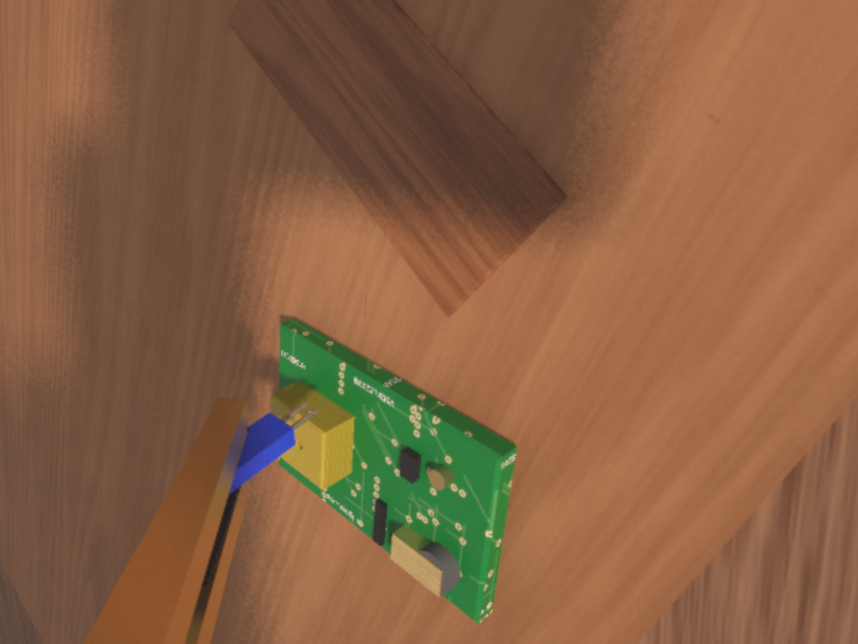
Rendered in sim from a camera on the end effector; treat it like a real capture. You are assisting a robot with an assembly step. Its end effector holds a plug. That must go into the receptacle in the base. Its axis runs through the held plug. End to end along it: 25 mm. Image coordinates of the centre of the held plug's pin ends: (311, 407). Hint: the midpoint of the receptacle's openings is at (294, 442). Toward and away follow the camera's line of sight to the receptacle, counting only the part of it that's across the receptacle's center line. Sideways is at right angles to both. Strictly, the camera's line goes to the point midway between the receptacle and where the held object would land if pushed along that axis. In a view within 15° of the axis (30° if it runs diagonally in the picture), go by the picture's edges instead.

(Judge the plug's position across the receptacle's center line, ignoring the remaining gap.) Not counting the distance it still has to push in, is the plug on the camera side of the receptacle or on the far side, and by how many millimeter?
On the camera side, 10 mm.
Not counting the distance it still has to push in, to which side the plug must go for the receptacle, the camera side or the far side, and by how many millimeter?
To the far side, 10 mm.
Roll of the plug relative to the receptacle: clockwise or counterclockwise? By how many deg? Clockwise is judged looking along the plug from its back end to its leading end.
Can't tell exactly from this view: probably between 27 degrees clockwise and 5 degrees counterclockwise. A closer look or another angle would help.
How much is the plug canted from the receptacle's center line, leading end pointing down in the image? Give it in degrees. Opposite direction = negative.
-7
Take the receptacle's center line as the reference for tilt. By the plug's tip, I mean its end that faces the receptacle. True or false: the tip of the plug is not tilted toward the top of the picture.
False
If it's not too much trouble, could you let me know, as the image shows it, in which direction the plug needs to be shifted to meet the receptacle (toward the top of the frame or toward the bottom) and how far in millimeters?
Toward the bottom of the frame, 4 mm
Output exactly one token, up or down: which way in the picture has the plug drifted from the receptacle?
up
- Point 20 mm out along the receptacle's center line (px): (202, 492)
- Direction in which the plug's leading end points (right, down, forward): [0.69, -0.36, 0.63]
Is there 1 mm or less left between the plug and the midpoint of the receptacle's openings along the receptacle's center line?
Yes
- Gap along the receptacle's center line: 0 mm
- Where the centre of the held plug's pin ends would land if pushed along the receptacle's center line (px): (312, 406)
